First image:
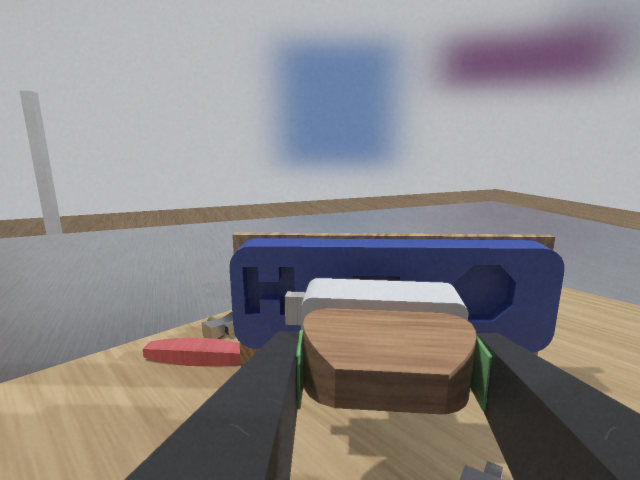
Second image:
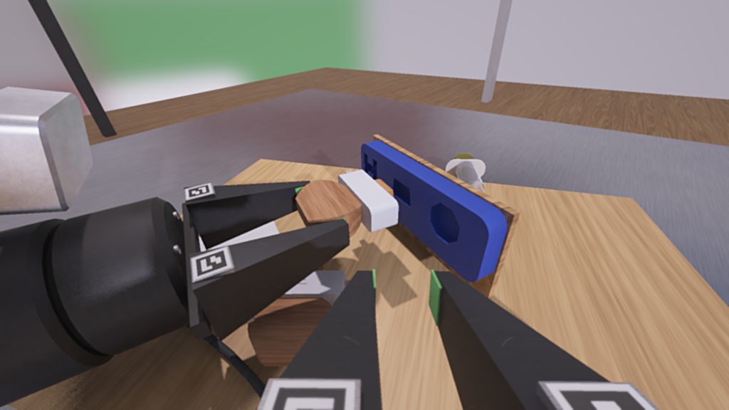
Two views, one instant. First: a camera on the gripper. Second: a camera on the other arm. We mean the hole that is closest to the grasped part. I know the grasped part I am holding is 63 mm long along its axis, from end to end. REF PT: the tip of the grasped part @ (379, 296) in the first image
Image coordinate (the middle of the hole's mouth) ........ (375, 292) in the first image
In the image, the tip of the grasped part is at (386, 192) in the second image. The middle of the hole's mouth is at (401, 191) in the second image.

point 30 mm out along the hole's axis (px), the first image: (382, 323)
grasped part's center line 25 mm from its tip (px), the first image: (382, 324)
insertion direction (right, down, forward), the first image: [0.03, -0.26, 0.96]
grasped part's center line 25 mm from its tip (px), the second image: (355, 201)
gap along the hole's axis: 13 mm
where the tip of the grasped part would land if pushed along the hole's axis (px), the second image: (401, 187)
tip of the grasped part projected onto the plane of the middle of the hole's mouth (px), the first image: (376, 284)
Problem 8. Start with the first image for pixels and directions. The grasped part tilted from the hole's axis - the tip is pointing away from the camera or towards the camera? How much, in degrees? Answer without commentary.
1° away
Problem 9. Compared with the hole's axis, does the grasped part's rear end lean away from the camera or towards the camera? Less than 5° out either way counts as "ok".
ok
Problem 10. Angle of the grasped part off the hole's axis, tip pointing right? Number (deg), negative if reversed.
3
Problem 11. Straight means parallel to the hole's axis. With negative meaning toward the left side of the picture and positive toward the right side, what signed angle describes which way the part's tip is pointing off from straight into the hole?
+3°
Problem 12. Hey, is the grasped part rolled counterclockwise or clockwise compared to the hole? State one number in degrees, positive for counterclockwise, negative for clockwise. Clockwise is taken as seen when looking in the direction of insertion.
-1
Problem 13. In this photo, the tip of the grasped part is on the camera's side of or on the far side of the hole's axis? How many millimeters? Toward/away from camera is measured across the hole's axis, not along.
4 mm to the camera's side
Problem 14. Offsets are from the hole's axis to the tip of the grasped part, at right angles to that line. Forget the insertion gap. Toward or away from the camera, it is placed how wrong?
Too much toward the camera
